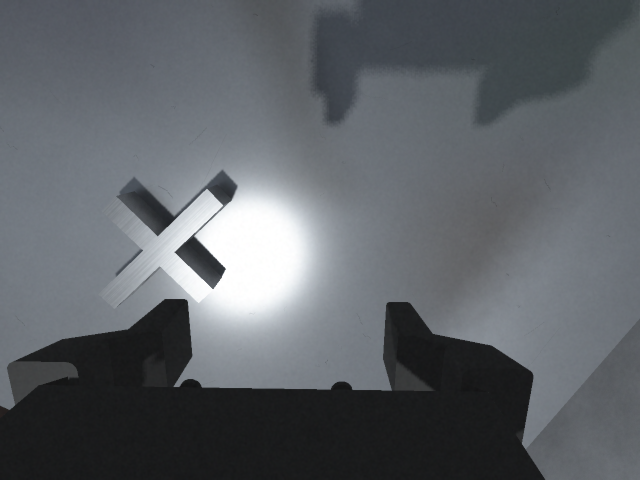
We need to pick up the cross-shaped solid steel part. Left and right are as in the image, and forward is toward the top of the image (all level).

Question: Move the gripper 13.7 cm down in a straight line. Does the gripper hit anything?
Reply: No
